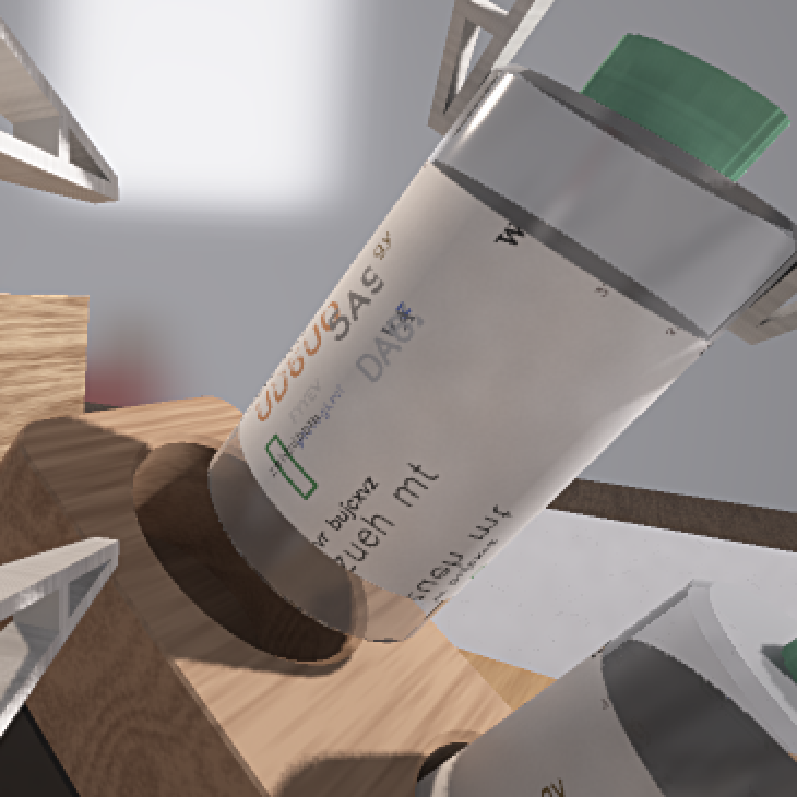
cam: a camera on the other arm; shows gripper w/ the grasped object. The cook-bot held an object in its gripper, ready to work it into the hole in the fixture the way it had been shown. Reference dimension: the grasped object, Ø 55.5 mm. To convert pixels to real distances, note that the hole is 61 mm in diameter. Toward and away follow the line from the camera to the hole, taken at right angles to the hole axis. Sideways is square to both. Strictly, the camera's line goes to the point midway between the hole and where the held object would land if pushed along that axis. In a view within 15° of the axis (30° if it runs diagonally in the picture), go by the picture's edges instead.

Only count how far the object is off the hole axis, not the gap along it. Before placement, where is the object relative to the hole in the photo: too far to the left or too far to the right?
It's too far to the right.

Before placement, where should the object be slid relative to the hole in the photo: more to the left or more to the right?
It should be slid more to the left.

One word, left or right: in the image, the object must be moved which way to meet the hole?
left

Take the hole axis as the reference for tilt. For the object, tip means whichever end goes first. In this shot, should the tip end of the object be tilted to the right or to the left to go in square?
It should be tilted to the left.

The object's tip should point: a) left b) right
a

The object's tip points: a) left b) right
b
